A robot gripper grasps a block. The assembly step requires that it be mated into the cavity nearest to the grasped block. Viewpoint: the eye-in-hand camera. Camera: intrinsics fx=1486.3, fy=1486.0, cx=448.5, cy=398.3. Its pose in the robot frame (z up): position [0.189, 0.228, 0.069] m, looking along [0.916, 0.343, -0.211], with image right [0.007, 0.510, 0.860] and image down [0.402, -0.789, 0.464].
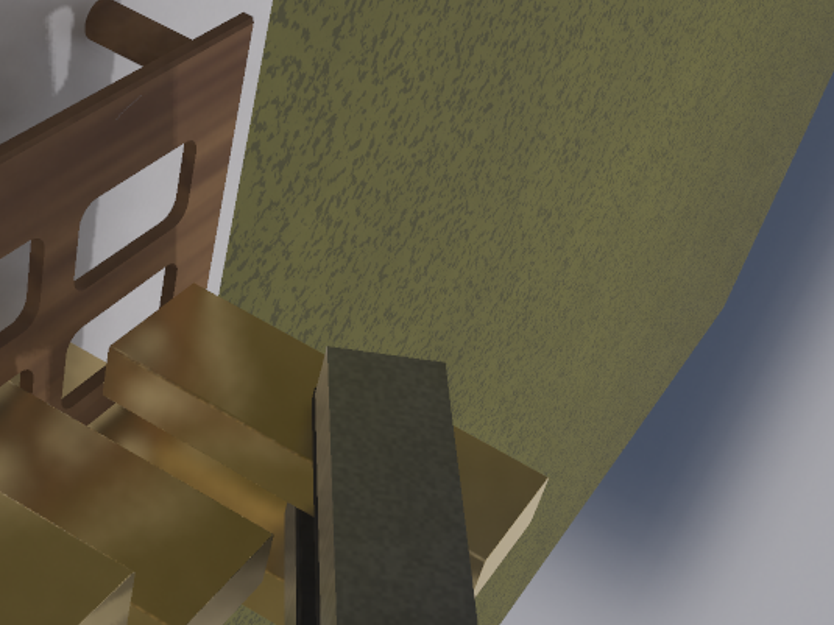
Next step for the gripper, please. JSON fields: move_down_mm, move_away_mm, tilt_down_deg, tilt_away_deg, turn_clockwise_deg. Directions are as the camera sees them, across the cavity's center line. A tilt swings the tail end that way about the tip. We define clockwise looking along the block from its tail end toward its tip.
{"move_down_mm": 1.3, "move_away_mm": -1.3, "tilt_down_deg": 0, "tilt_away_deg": 0, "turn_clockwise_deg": 0}

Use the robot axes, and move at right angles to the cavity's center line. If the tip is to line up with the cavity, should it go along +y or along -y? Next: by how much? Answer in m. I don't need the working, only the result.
-y, 0.0016 m

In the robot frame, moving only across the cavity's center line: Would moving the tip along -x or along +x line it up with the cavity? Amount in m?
-x, 0.0009 m

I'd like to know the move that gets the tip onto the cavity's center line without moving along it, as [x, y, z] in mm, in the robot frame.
[-0.9, -1.6, 0.0]

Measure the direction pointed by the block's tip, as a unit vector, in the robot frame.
[0.00, 0.00, -1.00]
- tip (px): (149, 337)
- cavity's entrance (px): (121, 334)
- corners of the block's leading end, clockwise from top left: (108, 346), (194, 281), (186, 330), (101, 396)
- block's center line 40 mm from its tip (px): (453, 509)
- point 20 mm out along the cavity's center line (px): (269, 417)
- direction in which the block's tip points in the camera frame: [-0.86, -0.47, 0.21]
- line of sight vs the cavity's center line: 66°
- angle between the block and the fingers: 57°
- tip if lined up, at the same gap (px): (139, 345)
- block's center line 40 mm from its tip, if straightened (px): (454, 507)
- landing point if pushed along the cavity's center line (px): (130, 327)
